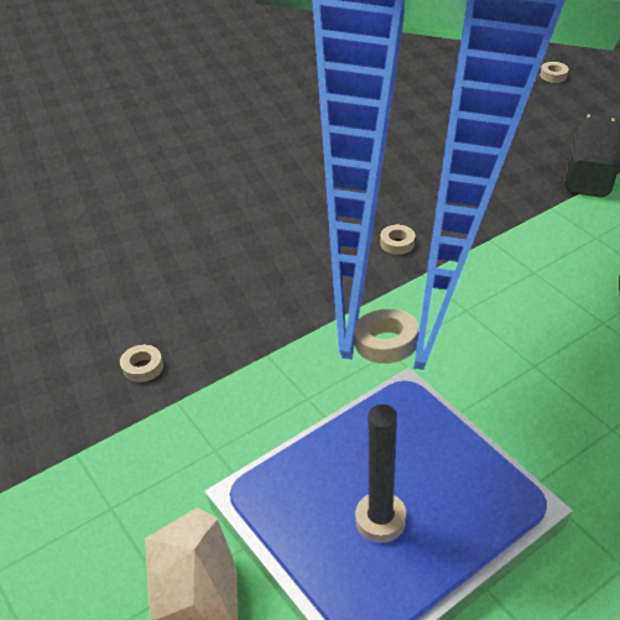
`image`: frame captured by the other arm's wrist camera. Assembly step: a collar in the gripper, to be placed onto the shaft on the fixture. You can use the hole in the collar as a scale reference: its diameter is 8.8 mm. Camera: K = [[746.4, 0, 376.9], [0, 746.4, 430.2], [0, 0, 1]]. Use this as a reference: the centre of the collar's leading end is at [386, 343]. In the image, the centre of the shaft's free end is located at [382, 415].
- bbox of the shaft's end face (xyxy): [367, 403, 397, 426]
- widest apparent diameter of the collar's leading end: 63 px
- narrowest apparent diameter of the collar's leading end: 40 px
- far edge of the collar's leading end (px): [387, 324]
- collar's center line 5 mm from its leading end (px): [385, 328]
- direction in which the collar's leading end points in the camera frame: [0.07, 0.69, 0.72]
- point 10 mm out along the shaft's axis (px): [383, 390]

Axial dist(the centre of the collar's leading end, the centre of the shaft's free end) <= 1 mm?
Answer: no
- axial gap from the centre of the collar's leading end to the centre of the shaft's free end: 19 mm
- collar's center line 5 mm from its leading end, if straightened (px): [387, 329]
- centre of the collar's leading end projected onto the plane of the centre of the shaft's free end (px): [385, 393]

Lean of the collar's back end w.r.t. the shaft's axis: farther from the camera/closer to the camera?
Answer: farther

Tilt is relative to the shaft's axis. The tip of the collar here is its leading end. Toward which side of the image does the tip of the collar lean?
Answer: Right

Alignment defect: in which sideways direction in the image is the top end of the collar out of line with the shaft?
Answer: Left

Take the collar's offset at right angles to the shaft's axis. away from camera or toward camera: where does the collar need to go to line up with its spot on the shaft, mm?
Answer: toward camera, 8 mm
